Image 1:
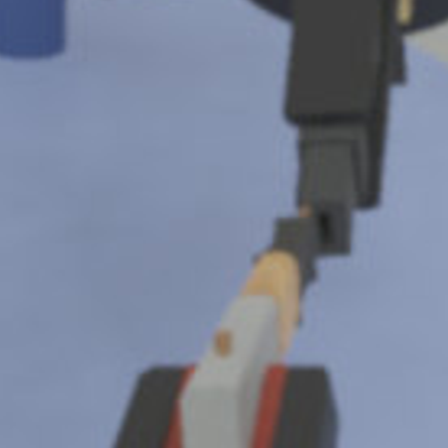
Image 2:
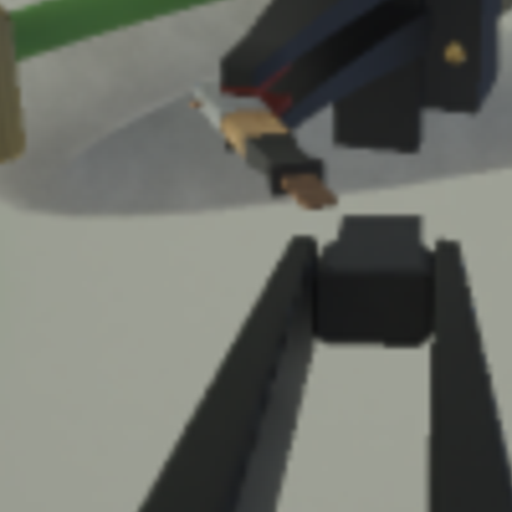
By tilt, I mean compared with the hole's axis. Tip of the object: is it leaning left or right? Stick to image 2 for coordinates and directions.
Right.
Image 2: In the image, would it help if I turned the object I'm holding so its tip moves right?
No
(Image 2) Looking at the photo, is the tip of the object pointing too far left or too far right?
It's pointing too far right.
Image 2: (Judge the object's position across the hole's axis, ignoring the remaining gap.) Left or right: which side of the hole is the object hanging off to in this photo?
left
